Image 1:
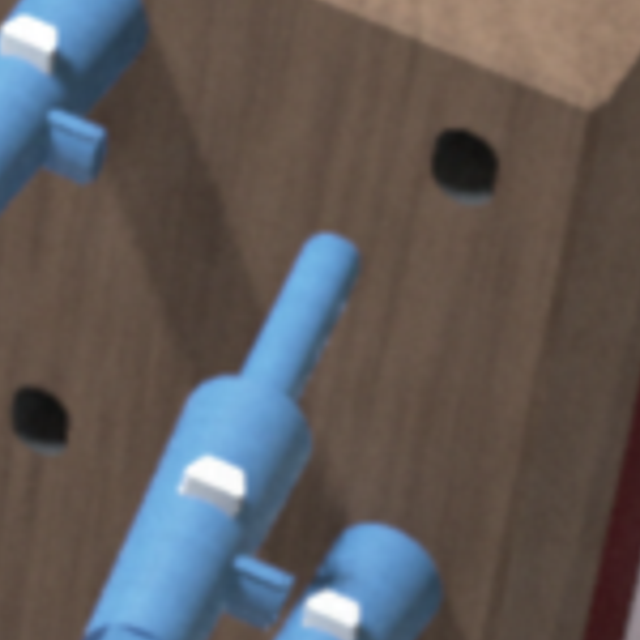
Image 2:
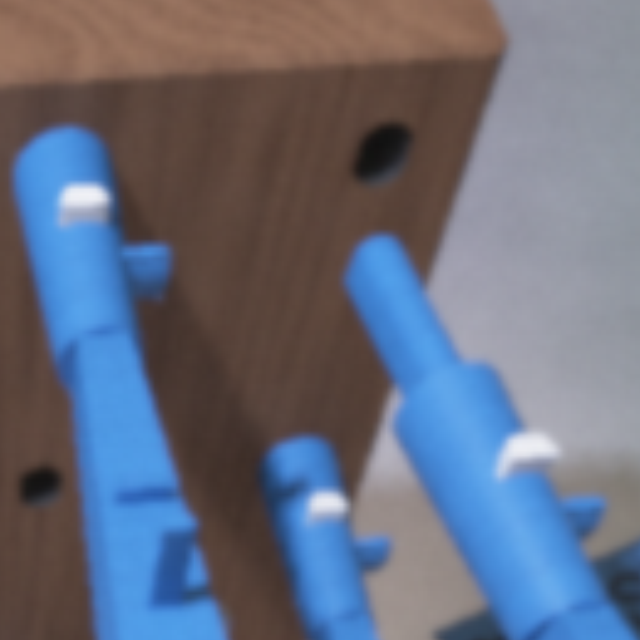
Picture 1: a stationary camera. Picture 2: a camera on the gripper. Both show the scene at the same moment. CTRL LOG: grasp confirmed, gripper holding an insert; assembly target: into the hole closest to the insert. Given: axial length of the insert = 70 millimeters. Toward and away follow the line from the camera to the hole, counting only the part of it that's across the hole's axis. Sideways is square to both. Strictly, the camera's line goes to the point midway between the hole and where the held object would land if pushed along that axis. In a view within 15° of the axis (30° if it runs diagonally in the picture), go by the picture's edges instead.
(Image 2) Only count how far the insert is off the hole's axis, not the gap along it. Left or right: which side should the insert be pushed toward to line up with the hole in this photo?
right
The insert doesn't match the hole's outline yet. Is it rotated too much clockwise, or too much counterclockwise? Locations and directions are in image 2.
It's rotated too much clockwise.
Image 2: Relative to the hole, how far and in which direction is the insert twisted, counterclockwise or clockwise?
It's twisted 8° clockwise.
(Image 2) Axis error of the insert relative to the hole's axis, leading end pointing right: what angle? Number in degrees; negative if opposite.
-6
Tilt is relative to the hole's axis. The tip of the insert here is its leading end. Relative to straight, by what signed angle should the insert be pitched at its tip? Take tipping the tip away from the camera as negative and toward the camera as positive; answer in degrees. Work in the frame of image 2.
-3°
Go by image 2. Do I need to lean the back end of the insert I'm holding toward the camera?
Yes.
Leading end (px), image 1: (330, 265)
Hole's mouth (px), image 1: (464, 166)
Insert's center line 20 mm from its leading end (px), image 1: (216, 493)
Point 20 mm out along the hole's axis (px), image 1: (315, 373)
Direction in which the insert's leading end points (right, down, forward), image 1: [0.42, -0.68, 0.60]
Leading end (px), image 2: (371, 263)
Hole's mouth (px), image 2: (382, 154)
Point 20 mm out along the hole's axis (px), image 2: (449, 339)
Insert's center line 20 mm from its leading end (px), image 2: (476, 464)
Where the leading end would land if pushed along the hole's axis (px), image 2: (338, 164)
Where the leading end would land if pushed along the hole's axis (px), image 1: (412, 153)
